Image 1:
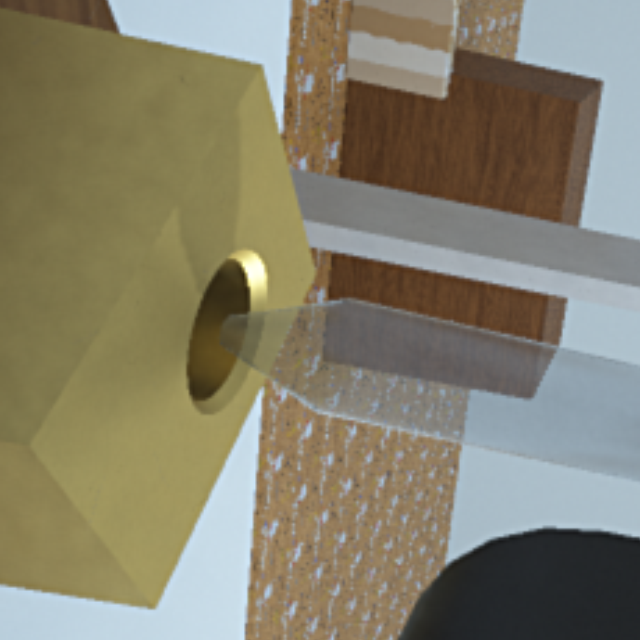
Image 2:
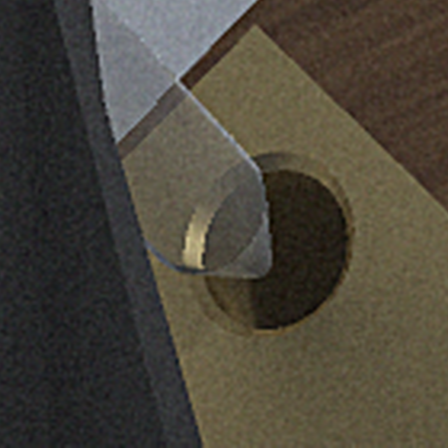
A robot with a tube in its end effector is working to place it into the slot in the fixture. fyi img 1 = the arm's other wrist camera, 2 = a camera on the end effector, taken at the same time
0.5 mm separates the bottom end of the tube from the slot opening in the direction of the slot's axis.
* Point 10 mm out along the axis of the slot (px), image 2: [217, 195]
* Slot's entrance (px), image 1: [229, 332]
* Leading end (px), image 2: [257, 261]
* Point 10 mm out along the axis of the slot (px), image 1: [321, 349]
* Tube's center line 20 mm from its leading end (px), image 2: [161, 164]
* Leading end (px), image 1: [226, 330]
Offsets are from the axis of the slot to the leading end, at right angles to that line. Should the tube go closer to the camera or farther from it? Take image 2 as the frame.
Farther
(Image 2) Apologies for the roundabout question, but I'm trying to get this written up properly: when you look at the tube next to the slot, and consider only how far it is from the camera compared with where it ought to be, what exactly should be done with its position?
Move it farther from the camera
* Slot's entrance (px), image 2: [267, 241]
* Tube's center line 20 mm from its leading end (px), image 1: [411, 372]
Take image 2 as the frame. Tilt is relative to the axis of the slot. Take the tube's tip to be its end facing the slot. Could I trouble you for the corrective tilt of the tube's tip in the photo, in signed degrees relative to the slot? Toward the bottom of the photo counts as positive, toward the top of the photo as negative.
-2°
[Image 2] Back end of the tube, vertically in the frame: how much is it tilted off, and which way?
2°, up
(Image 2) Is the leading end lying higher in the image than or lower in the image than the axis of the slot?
Lower
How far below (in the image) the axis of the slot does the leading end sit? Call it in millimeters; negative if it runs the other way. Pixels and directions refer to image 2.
2
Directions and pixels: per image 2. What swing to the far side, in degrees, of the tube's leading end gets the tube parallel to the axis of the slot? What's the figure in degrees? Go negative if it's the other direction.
-1
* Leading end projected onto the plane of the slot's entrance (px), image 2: [259, 264]
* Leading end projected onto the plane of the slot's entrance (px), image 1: [221, 329]
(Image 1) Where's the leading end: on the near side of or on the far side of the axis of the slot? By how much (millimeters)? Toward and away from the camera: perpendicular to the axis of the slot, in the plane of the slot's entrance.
2 mm to the near side
